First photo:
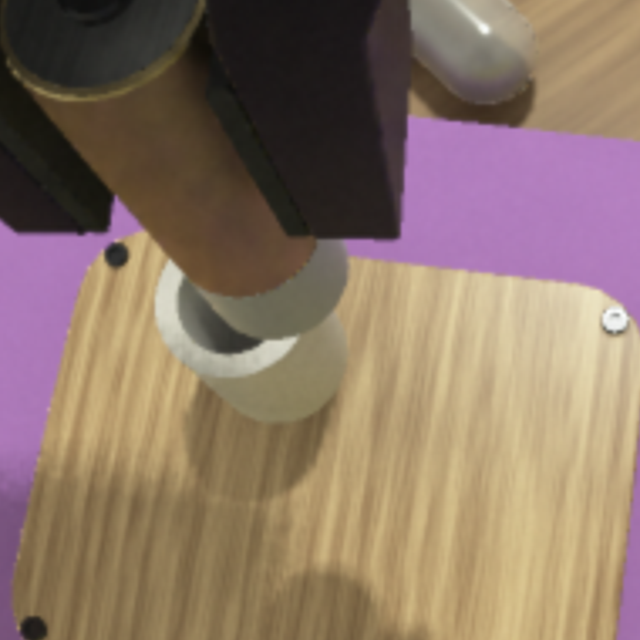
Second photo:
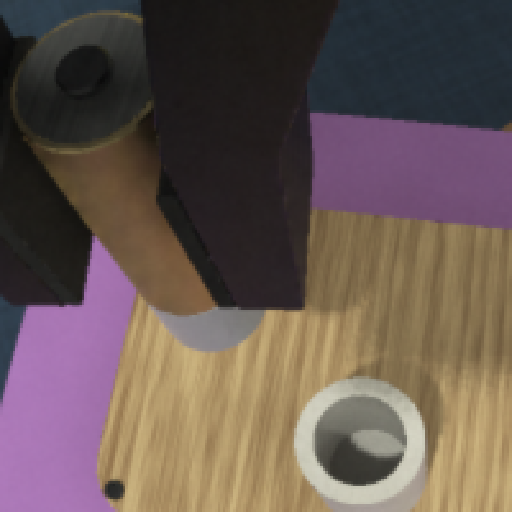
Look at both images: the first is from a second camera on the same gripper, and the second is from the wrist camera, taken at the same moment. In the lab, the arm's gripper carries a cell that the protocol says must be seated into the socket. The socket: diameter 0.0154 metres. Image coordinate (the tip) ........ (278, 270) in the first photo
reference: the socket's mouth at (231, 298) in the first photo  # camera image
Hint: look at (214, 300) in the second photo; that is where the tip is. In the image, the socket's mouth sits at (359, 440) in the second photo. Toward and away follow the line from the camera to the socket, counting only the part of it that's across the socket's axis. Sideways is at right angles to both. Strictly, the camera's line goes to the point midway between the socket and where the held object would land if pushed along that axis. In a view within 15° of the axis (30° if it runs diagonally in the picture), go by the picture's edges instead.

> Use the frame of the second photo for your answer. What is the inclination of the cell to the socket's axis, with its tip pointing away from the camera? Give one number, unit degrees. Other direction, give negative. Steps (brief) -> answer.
Tip at (214, 300)
50 mm back along its center line: (86, 76)
If it were straight, that would be at (86, 76)
The difference has a component of 0.0 px towards the camera
At about 9.12 px/mm, that's 0.0 / 9.12 = 0.0 mm
Its back end leans asin(0.0 / 50) = 0° that way
Answer: 0

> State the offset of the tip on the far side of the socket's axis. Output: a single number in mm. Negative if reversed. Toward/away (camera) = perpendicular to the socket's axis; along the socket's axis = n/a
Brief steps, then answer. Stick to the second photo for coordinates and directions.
The second photo: tip at (214, 300), socket at (359, 440)
The first photo: tip at (278, 270), socket at (231, 298)
Let g be the gap along the axis, d the offset away from the second photo's camera, and s the offset to the right in the second photo
s ≈ -9.7 mm
In the second photo it looks 23.0 mm out along the axis: 0.23 g + 0.96 d + 0.14 s = 23.0
In the first photo it looks -0.8 mm out along the axis: 0.4 g - 0.88 d + 0.24 s = -0.8
Solving: g = 39.1 mm, d = 16.0 mm
Answer: 16.0

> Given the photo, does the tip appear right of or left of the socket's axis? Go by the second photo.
Left

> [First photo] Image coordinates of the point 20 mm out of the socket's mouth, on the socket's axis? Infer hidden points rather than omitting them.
(187, 244)

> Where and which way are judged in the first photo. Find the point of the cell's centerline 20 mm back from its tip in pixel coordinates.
(224, 189)

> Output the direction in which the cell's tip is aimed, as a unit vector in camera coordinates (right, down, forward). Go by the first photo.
[0.00, 0.43, 0.90]

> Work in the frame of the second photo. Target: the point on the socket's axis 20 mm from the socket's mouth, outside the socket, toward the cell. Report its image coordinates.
(348, 409)

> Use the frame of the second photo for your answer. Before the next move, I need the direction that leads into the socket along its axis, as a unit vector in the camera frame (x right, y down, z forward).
[0.00, 0.43, 0.90]

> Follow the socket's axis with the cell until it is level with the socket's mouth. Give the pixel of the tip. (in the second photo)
(265, 384)

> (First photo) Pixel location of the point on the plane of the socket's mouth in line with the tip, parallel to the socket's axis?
(347, 371)
